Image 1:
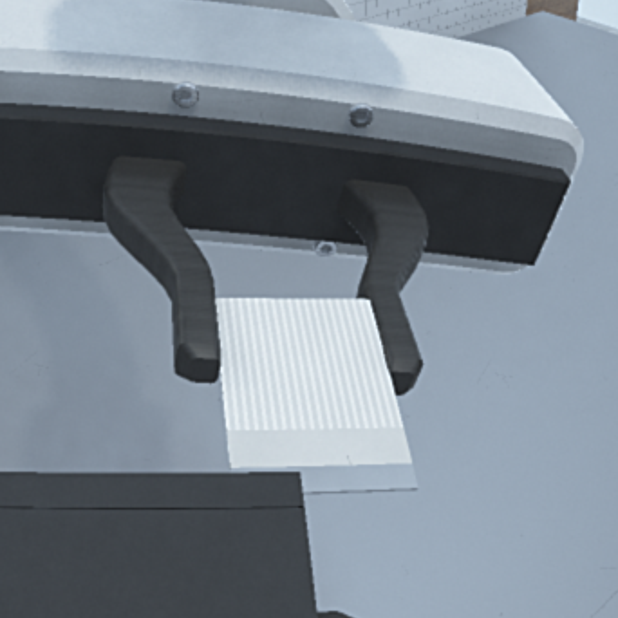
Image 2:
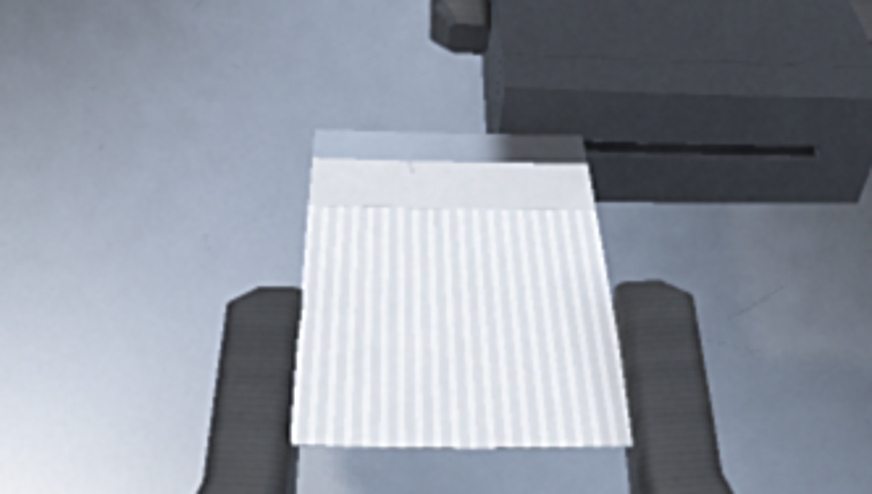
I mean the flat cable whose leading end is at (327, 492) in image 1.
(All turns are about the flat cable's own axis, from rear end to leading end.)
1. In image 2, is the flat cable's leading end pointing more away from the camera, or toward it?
away
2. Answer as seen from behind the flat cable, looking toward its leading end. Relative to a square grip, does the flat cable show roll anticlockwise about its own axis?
no
